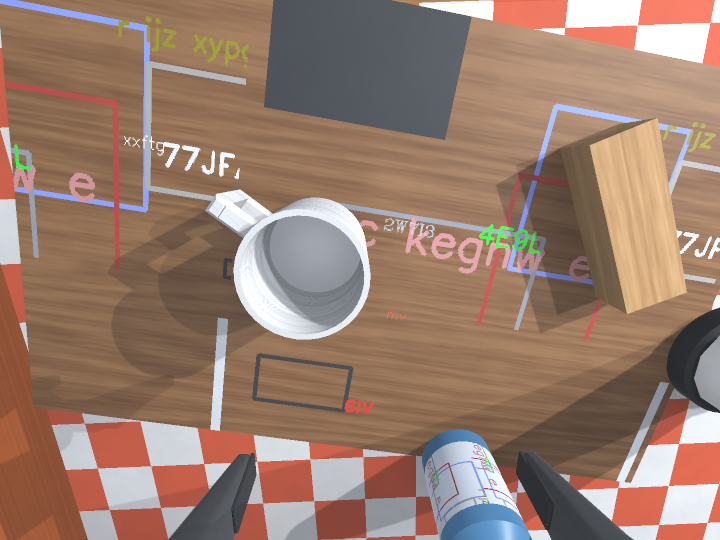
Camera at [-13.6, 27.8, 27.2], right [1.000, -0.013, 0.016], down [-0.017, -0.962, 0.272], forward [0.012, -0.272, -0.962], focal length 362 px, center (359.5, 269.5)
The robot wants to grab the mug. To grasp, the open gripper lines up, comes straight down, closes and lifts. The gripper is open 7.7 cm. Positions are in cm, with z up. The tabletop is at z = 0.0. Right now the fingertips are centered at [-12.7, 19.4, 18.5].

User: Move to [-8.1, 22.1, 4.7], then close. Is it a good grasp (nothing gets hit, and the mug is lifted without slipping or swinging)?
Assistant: No.
